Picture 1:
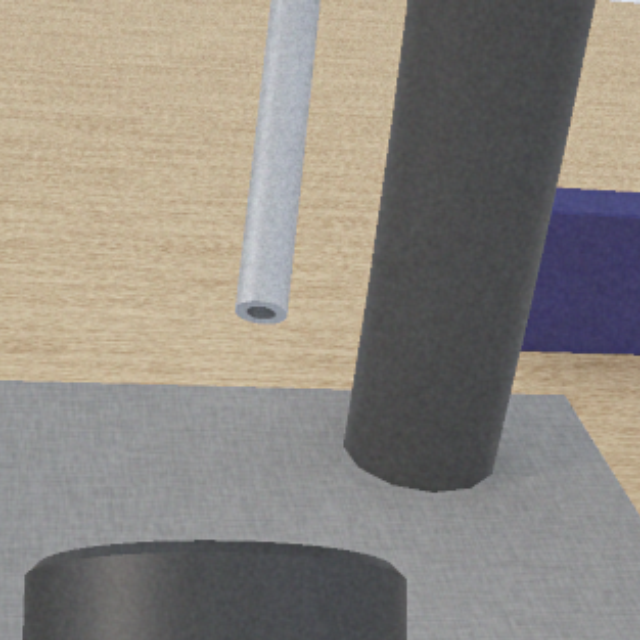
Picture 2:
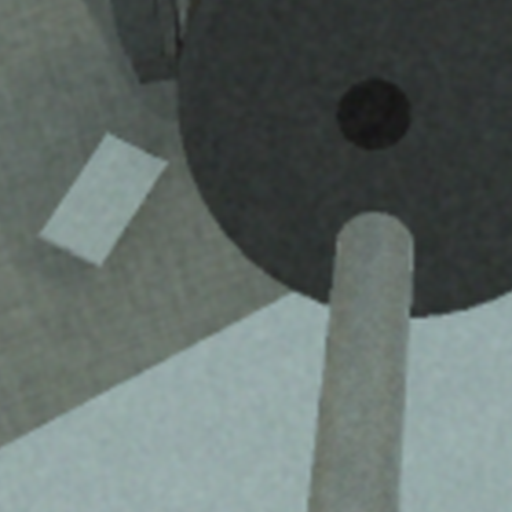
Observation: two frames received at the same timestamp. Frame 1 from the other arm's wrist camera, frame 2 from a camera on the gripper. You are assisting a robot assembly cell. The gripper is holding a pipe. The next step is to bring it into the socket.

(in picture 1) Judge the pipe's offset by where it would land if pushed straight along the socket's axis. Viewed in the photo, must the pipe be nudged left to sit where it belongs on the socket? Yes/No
Yes
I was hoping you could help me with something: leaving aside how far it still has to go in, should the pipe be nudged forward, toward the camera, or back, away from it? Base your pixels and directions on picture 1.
forward
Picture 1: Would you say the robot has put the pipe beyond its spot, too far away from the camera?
Yes
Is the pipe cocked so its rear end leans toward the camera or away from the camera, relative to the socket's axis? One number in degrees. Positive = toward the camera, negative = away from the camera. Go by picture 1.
-6
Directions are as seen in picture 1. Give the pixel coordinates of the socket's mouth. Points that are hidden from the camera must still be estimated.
(245, 570)
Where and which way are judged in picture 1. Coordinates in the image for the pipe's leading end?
(261, 312)
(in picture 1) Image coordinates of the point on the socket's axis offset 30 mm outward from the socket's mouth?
(247, 305)
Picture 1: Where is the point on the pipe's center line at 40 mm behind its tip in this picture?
(294, 11)
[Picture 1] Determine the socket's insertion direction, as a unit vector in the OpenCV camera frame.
[0.00, 0.99, -0.16]
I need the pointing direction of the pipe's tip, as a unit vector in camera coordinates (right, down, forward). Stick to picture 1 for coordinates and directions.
[-0.09, 0.96, -0.27]
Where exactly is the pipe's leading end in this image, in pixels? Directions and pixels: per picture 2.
(375, 247)
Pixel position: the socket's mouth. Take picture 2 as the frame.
(374, 114)
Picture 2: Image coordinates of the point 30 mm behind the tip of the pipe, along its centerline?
(359, 439)
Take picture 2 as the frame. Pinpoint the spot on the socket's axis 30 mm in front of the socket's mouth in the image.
(389, 218)
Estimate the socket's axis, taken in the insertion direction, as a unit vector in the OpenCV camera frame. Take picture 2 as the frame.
[-0.07, -0.35, 0.93]
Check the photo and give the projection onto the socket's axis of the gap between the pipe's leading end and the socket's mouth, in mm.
30 mm
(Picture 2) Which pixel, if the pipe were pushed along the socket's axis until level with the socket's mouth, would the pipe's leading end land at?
(361, 141)
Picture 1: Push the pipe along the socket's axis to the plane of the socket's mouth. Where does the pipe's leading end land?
(259, 573)
